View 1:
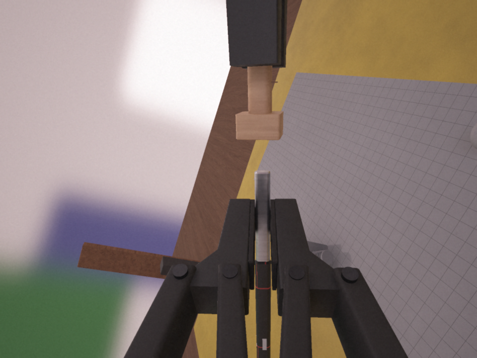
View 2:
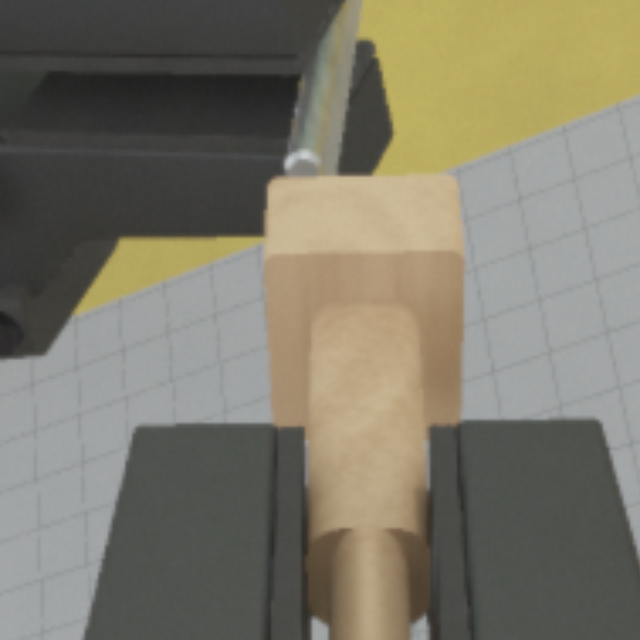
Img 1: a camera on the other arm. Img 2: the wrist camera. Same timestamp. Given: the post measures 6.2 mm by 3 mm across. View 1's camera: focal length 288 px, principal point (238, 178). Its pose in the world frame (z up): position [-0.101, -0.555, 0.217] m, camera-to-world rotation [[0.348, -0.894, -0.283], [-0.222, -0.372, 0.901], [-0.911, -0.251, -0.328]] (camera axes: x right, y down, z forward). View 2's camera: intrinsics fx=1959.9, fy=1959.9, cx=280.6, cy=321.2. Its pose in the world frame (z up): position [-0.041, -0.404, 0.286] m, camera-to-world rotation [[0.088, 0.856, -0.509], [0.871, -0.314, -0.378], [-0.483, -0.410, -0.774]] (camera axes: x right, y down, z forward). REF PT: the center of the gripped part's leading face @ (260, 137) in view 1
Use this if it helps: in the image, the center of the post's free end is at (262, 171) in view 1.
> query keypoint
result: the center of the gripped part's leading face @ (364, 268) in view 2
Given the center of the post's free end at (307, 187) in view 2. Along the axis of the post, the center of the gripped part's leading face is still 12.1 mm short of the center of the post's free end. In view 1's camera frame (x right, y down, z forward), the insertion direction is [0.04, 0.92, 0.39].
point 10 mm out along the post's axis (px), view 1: (262, 146)
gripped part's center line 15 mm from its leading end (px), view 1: (260, 96)
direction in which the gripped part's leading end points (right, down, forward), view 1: [0.03, 0.95, 0.31]
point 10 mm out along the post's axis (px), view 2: (294, 266)
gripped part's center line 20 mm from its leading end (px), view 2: (367, 457)
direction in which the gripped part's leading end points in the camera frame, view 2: [0.02, -0.62, 0.79]
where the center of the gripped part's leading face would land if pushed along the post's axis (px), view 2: (376, 172)
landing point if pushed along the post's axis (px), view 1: (260, 166)
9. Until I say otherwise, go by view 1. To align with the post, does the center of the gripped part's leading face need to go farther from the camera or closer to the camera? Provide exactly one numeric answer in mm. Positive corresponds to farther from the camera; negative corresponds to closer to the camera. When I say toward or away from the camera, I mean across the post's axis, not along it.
-5.5
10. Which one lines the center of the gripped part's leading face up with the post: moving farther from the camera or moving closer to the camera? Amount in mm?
5.5 mm closer
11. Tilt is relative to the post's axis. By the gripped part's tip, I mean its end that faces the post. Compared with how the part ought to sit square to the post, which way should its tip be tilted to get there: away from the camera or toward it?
Away from the camera
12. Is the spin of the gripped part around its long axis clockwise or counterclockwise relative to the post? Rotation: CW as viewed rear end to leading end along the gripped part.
clockwise
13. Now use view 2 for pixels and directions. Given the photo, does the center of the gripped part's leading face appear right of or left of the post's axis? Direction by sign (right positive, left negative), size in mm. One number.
5.0
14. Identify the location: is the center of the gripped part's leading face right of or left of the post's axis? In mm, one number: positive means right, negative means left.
5.0
